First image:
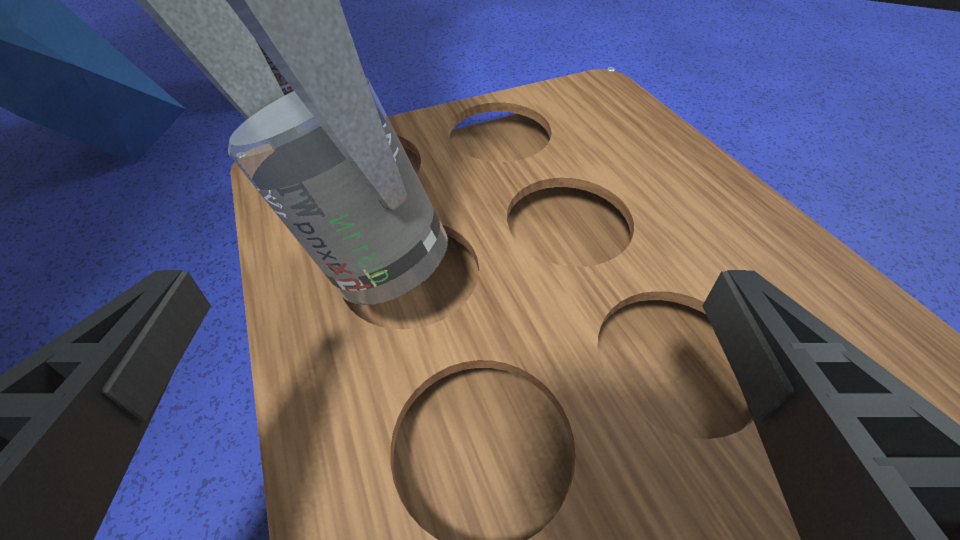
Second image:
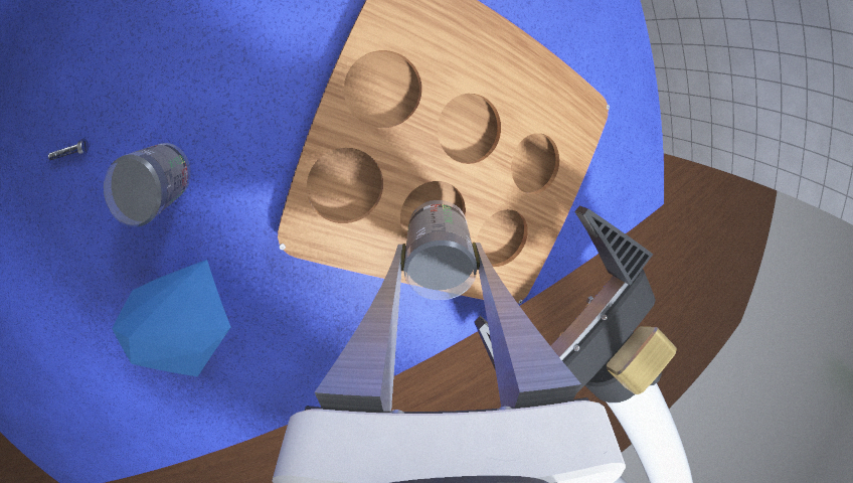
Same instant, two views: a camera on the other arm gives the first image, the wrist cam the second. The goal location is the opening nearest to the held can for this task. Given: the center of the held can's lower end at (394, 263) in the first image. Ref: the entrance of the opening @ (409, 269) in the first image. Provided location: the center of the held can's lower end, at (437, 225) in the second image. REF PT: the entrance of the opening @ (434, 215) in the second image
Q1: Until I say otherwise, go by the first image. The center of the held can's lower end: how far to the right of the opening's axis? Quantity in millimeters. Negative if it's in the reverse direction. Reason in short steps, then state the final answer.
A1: Leading end at (394, 263), opening at (409, 269)
Gap along the axis ≈ 7.8 mm
Pushed straight in, it lands at (398, 277)
Its miss has a component of 12.9 px to the left
Scale that way ≈ 2.79 px/mm
Offset = 12.9 / 2.79 = 4.6 mm
=> -4.6
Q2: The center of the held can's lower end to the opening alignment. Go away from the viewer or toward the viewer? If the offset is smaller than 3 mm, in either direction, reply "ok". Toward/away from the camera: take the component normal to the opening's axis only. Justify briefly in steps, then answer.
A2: The first image: leading end at (394, 263), opening at (409, 269)
The second image: leading end at (437, 225), opening at (434, 215)
Let g be the gap along the axis, d the offset away from the first image's camera, and s the offset to the right in the first image
s ≈ -4.6 mm
In the first image it looks 3.1 mm out along the axis: 0.64 g + 0.77 d + 0.02 s = 3.1
In the second image it looks 6.6 mm out along the axis: 0.48 g - 0.86 d - 0.18 s = 6.6
Solving: g = 7.8 mm, d = -2.3 mm
=> ok
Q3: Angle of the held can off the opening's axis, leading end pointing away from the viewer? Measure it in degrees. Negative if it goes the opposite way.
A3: -14
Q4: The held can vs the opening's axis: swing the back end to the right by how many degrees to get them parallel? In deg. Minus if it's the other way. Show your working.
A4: Leading end at (394, 263)
50 mm back along its center line: (312, 134)
If it were straight, that would be at (364, 139)
The difference has a component of 53.0 px to the left
At about 3.86 px/mm, that's 53.0 / 3.86 = 13.7 mm
Its back end leans asin(13.7 / 50) = 16° that way, so its leading end points to the right
=> 16
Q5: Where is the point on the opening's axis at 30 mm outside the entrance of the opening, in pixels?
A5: (397, 209)
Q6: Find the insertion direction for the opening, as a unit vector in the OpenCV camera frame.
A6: [0.00, 0.63, 0.78]
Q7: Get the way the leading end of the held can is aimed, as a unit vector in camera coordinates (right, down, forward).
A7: [0.33, 0.70, 0.63]
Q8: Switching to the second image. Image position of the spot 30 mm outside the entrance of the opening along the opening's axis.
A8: (451, 229)
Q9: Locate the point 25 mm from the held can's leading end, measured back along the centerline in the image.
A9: (438, 243)
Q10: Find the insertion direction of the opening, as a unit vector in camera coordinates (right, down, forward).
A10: [-0.33, -0.37, 0.87]
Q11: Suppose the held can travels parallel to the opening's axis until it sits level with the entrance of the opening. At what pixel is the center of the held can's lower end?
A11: (433, 222)
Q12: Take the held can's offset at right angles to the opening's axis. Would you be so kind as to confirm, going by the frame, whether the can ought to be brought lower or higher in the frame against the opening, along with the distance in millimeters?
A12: Higher, 5.2 mm
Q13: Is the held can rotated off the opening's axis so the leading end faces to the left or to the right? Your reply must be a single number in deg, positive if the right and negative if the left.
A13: 20
